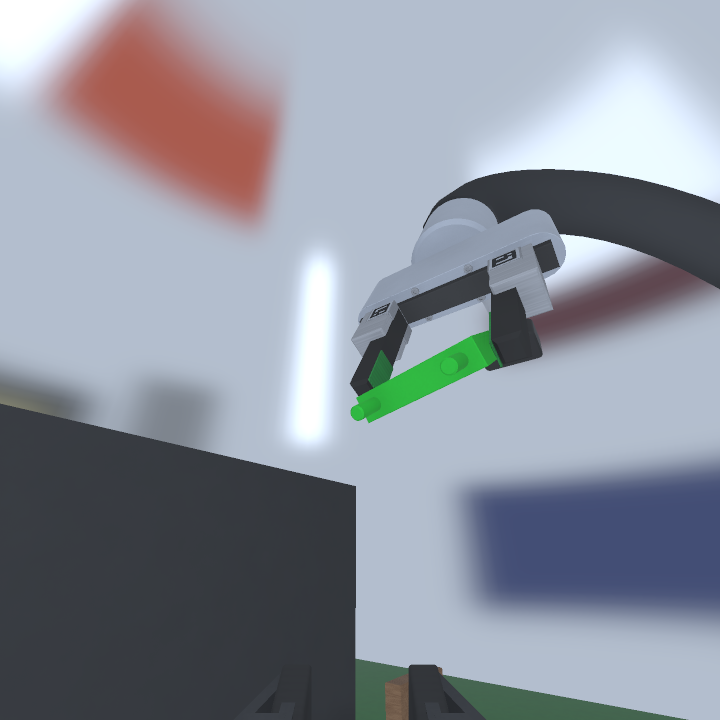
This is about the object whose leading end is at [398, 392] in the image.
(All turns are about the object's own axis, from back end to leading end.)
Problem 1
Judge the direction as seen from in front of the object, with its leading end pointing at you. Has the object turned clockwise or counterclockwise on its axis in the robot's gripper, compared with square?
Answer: counterclockwise

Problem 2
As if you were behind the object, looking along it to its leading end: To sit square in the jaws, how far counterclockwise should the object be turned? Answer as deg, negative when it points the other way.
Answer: 10.4

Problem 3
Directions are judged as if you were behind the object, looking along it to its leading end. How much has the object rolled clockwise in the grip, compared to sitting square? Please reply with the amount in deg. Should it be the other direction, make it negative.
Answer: 10.4

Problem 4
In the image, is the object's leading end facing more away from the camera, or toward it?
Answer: toward
